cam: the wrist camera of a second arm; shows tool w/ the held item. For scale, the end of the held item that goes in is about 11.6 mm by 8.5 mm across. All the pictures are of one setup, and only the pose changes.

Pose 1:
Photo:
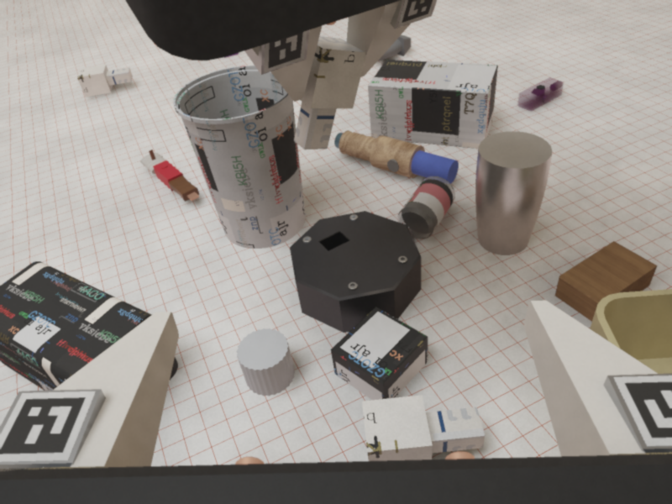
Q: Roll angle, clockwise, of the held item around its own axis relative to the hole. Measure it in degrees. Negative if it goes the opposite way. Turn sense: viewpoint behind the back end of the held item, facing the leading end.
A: -1
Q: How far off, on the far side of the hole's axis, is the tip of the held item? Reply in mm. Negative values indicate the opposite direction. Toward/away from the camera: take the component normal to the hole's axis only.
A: -3.4
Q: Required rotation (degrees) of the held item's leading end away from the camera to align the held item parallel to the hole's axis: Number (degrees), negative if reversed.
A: 8
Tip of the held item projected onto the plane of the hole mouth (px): (325, 246)

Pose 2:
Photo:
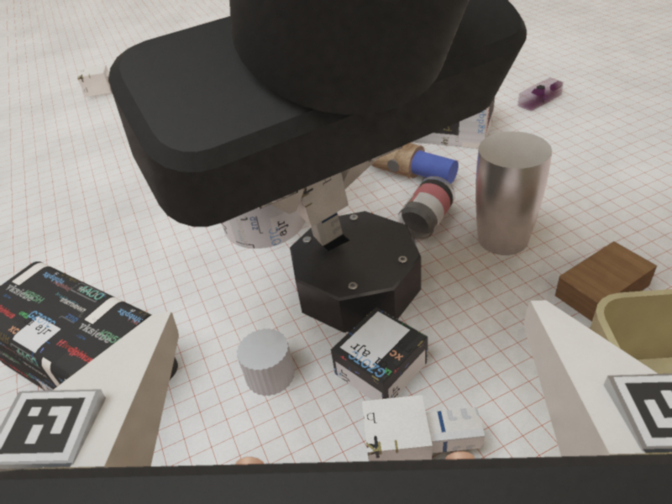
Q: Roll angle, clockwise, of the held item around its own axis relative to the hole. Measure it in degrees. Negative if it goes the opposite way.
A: 1
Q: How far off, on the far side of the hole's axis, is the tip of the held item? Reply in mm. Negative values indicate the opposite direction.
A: -1.3
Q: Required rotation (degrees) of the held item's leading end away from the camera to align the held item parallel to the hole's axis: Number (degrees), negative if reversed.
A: -5
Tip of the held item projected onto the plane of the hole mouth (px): (329, 243)

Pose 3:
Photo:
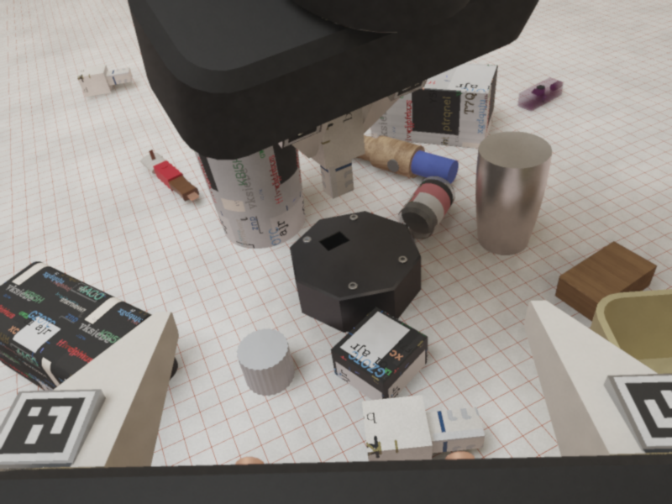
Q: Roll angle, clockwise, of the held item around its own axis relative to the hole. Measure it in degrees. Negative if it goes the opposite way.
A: 0
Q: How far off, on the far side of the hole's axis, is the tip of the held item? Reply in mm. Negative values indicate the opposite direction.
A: 3.4
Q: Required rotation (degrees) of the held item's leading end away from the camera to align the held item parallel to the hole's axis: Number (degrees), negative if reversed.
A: 3
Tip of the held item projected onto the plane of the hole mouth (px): (343, 235)

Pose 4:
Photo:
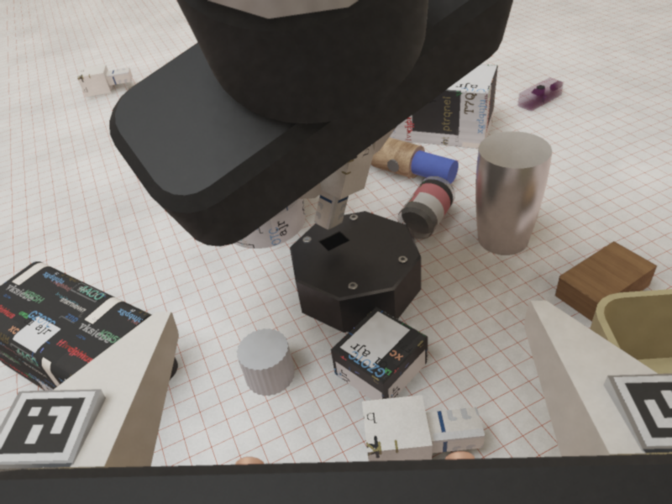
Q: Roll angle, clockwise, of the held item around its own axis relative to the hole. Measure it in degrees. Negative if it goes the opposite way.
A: -22
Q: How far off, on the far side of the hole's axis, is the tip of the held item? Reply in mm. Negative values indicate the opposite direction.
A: -1.3
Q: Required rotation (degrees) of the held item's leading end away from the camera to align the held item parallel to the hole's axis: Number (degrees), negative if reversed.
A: 9
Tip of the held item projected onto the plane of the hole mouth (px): (330, 242)
